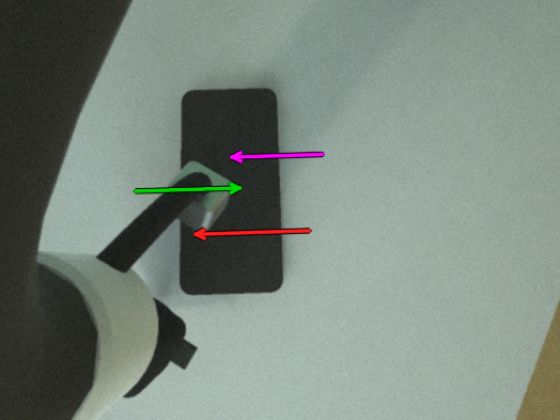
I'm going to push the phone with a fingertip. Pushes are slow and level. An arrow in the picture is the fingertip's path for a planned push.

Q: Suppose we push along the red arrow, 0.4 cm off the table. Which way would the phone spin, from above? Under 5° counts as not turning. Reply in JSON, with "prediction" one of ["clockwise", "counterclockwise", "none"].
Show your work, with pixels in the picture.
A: The push goes from [309, 230] to [195, 234].
In the picture, it goes mostly left.
The center of mass is at [230, 187].
The push's line passes below the center of mass.
Pushing left, below the center of mass, turns it clockwise.
Answer: {"prediction": "clockwise"}
